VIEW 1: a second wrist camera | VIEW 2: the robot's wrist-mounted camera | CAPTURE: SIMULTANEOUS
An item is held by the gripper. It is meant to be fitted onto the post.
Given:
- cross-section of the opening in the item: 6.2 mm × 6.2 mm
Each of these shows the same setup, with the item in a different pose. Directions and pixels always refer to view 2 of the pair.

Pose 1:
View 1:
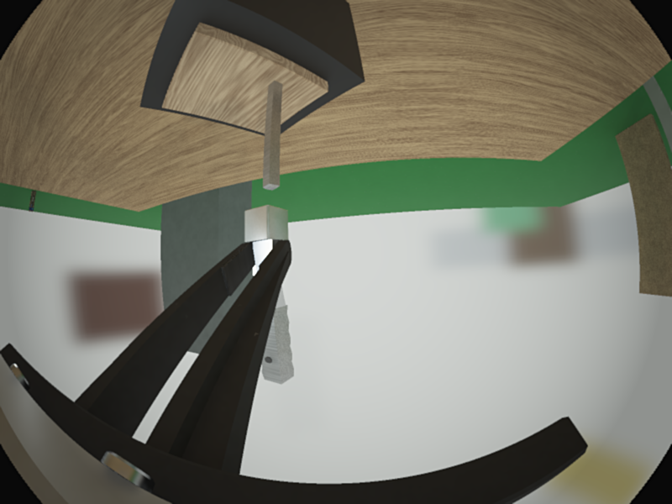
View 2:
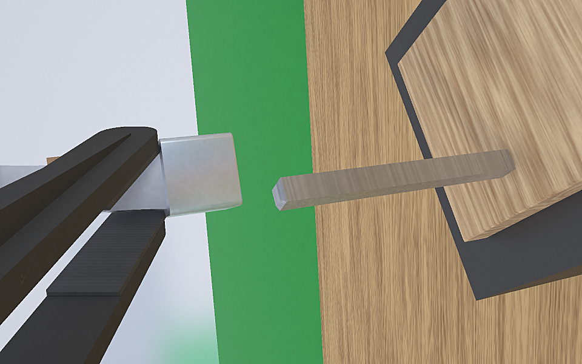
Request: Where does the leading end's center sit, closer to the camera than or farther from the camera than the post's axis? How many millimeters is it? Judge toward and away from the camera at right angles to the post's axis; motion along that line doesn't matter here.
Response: Farther, 5 mm

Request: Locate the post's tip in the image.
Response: (276, 194)

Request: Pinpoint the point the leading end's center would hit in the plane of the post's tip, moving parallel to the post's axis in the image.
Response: (266, 168)

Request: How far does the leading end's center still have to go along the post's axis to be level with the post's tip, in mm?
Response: 9 mm

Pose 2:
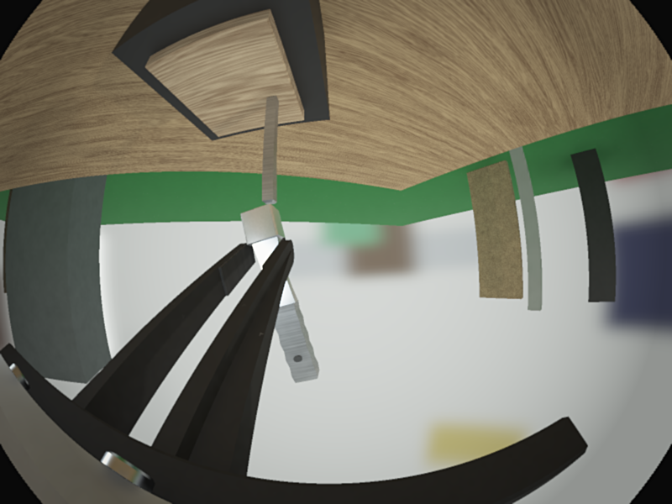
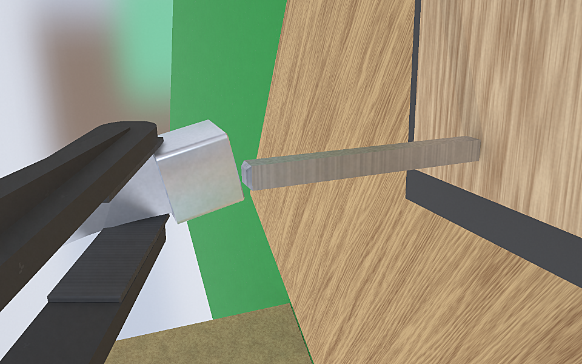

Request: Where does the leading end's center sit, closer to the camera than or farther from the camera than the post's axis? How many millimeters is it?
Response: Closer, 2 mm

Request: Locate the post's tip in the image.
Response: (244, 175)

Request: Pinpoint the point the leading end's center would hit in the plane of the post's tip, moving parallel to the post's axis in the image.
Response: (243, 156)

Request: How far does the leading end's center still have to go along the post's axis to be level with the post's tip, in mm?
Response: 4 mm
